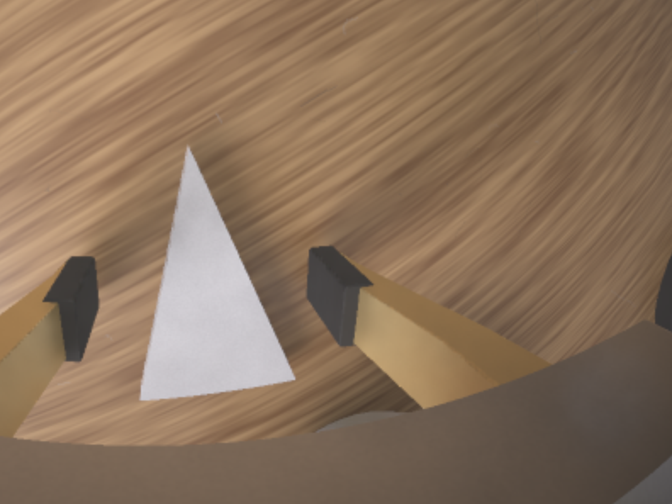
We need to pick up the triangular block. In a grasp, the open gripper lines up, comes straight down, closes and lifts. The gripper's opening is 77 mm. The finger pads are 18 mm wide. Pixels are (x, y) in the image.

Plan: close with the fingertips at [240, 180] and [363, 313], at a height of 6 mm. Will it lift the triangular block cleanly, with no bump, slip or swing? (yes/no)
no
